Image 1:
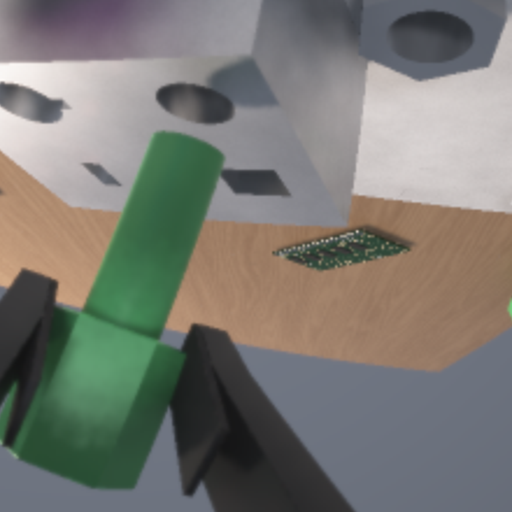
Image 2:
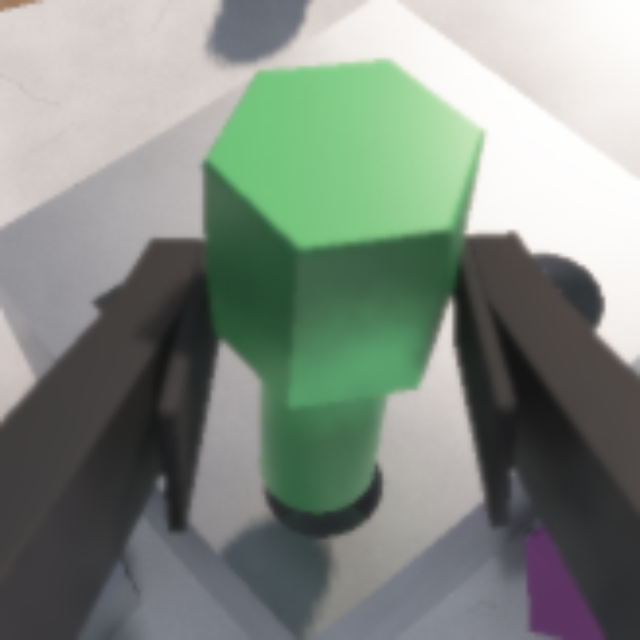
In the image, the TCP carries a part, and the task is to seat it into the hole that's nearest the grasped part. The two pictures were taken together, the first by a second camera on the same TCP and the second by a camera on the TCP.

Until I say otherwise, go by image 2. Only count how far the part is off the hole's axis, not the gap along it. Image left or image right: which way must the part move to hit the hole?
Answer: Image right
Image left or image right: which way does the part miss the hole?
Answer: Image left
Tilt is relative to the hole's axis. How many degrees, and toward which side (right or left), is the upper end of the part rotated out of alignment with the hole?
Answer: 4° to the right
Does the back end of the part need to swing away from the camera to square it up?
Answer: No
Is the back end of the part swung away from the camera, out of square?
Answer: Yes
